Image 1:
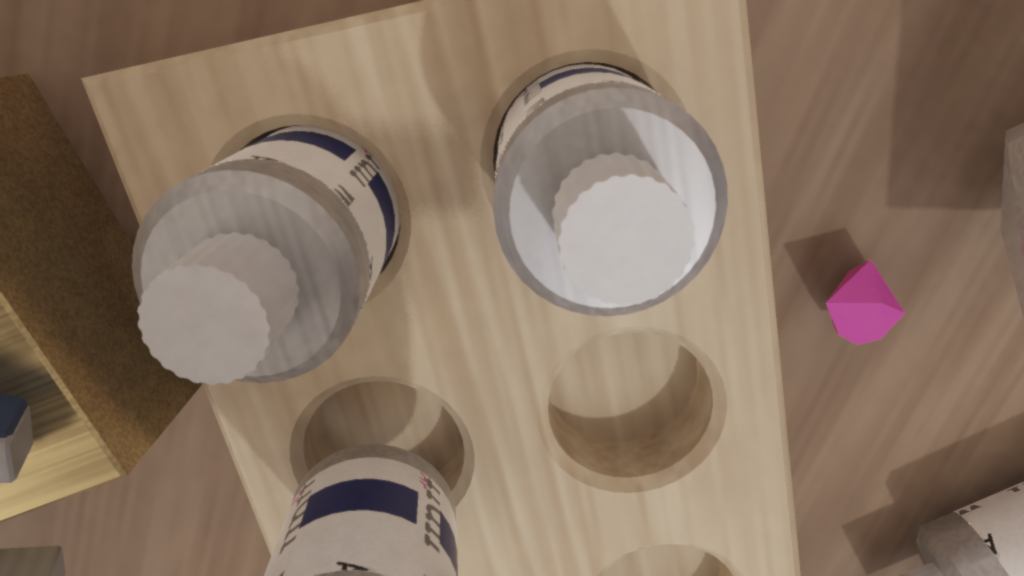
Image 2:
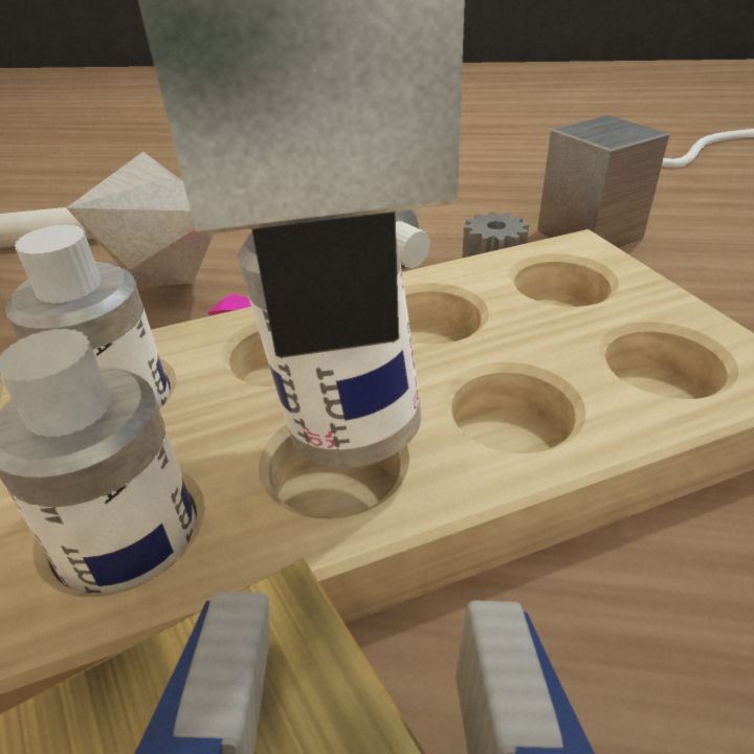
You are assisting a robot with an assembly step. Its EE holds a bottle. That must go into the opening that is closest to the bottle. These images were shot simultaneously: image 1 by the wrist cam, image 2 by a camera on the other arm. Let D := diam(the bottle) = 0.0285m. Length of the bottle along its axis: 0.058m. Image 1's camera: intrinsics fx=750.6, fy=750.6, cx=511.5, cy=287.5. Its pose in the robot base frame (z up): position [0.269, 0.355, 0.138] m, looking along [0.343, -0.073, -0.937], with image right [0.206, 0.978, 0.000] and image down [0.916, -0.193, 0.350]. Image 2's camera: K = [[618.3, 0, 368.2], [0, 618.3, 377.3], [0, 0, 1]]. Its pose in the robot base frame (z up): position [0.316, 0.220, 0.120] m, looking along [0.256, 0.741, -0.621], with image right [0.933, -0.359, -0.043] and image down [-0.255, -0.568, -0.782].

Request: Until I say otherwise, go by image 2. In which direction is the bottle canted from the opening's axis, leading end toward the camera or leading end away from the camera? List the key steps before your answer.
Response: Leading end at (357, 429)
10 mm back along its center line: (349, 392)
If it were straight, that would be at (354, 394)
The difference has a component of 2.5 px away from the camera
At about 3.07 px/mm, that's 2.5 / 3.07 = 0.8 mm
Its back end leans asin(0.8 / 10) = 5° that way, so its leading end points toward the camera
=> toward
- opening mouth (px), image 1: (382, 458)
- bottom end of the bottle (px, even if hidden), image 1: (375, 512)
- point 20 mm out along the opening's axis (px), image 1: (361, 529)
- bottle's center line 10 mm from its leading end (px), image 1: (369, 545)
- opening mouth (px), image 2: (333, 458)
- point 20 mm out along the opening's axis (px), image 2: (326, 390)
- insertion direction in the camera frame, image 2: [0.04, 0.78, 0.62]
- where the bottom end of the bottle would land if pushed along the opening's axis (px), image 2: (359, 455)
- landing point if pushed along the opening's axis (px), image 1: (382, 485)

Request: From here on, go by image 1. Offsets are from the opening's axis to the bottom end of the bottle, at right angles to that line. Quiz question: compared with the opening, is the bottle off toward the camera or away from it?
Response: Away from it

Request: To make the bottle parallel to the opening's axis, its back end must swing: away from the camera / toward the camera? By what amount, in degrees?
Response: away, 7°

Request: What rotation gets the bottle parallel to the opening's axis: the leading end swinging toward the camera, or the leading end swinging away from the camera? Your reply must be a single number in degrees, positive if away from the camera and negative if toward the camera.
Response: -7
